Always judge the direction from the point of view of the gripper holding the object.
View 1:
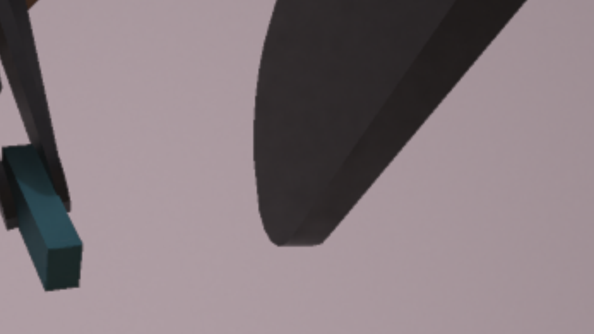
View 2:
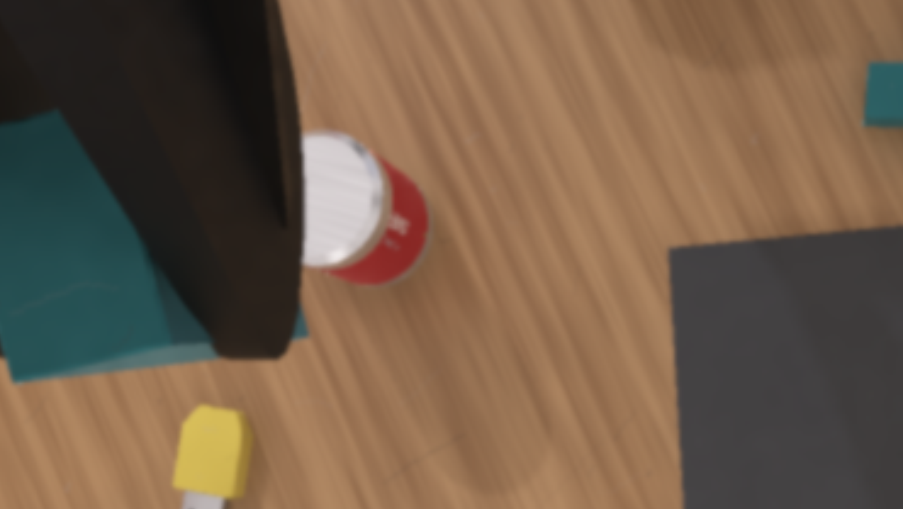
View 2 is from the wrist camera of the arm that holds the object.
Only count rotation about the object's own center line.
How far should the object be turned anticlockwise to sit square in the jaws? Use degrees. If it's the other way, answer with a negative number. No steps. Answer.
-13
